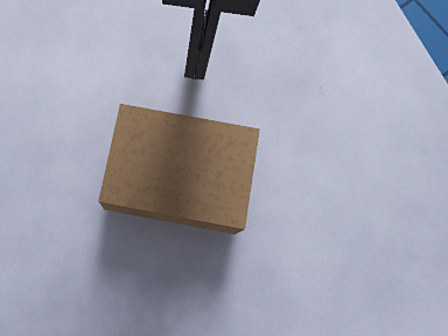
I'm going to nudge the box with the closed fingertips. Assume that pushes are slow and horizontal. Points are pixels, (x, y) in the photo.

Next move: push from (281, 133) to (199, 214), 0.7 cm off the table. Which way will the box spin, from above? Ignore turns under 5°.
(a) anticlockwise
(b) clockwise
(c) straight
b
